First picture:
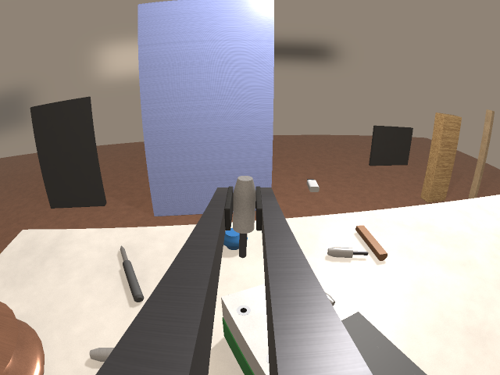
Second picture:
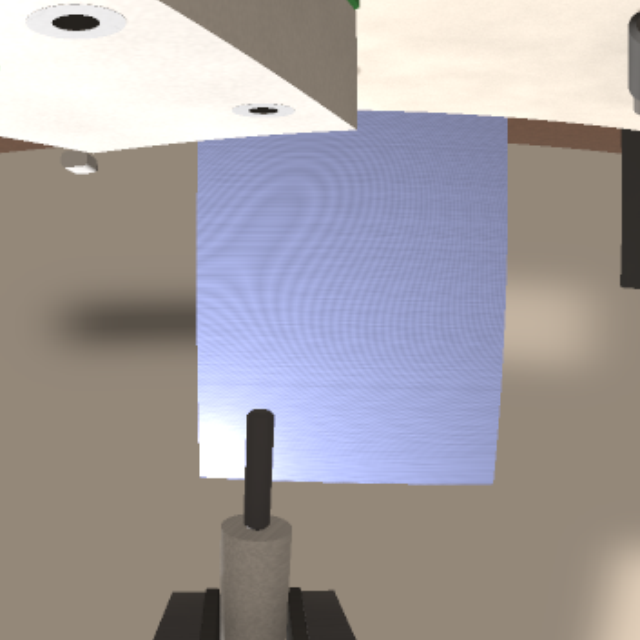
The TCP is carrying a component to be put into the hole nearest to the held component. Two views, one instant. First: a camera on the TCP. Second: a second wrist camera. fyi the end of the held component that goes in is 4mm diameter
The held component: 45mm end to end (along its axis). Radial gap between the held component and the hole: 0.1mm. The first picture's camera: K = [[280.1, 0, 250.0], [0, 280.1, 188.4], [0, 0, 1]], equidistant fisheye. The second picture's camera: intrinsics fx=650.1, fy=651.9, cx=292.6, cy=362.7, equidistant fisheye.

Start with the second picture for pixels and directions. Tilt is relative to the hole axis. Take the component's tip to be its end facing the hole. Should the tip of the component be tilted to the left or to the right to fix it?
The tip should be tilted to the left.

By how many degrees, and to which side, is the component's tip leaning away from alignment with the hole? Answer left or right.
2 degrees, right
